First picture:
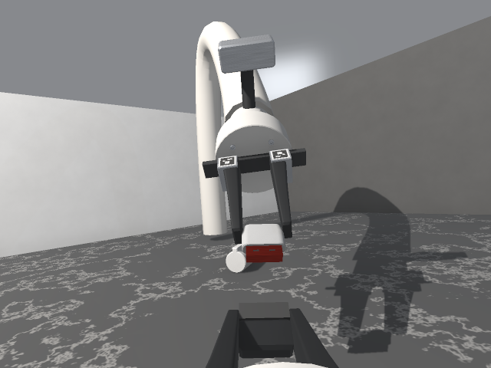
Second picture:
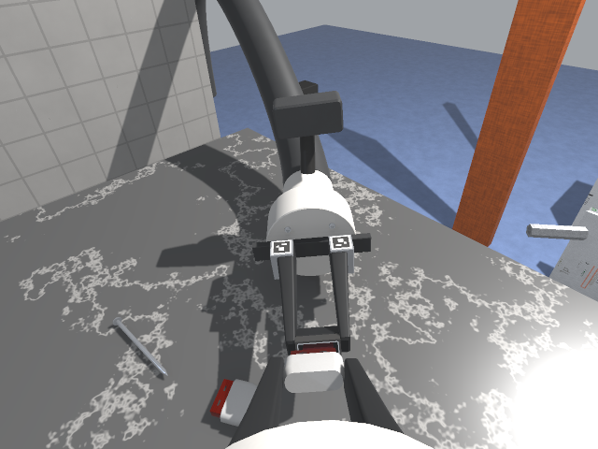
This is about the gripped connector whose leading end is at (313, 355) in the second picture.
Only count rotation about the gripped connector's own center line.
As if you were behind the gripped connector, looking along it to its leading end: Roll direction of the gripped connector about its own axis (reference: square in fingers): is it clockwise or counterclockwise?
counterclockwise

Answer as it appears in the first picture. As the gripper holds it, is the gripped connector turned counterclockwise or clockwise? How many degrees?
clockwise, 6.1°
